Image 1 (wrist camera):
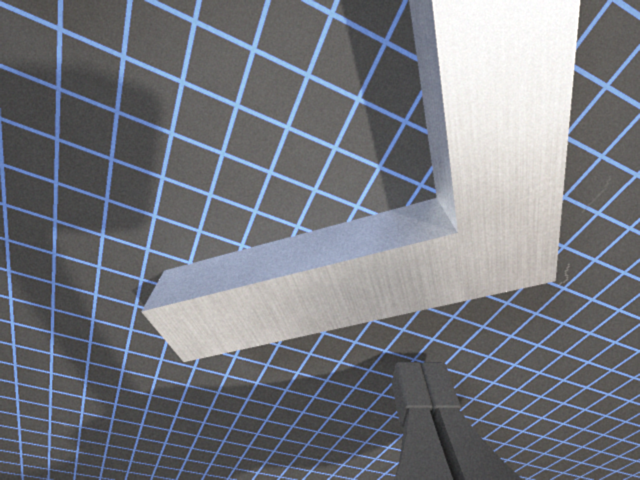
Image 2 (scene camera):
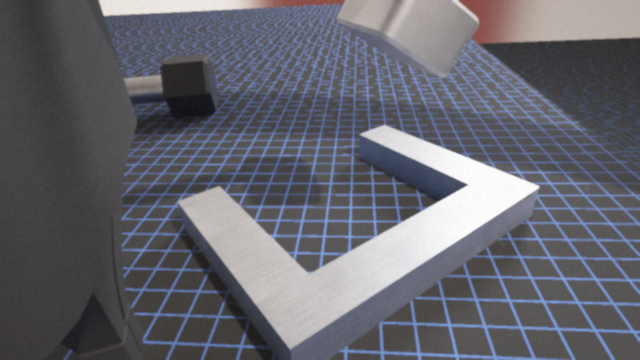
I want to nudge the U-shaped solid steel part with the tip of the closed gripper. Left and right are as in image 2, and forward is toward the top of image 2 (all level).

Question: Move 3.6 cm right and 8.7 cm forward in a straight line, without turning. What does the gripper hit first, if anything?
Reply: The U-shaped solid steel part
